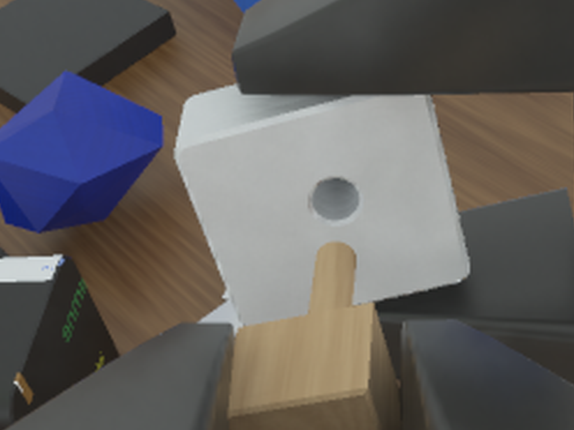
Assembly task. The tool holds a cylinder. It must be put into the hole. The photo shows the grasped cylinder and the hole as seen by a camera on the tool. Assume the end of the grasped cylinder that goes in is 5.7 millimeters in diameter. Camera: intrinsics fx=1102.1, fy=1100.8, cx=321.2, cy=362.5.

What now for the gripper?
Tilt the cylinder's tail end 4.7 degrees to the right, pivoting on its leading end. Move the cylinder 2.9 mm nearer to the camera. Then push it straight in.

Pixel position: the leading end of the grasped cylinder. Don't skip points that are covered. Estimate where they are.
[336, 256]

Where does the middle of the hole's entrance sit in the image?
[335, 201]

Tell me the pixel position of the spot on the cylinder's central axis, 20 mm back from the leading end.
[326, 342]

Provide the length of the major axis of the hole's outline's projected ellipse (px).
48

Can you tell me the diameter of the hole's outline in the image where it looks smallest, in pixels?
42

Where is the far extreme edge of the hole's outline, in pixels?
[336, 222]

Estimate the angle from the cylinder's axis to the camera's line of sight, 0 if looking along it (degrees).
32.6

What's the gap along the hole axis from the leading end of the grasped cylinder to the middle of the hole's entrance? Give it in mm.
10.4 mm

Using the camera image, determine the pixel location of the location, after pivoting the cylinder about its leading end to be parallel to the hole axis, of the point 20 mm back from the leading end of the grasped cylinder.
[339, 340]

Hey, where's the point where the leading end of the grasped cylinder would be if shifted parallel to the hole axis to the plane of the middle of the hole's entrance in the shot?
[335, 219]
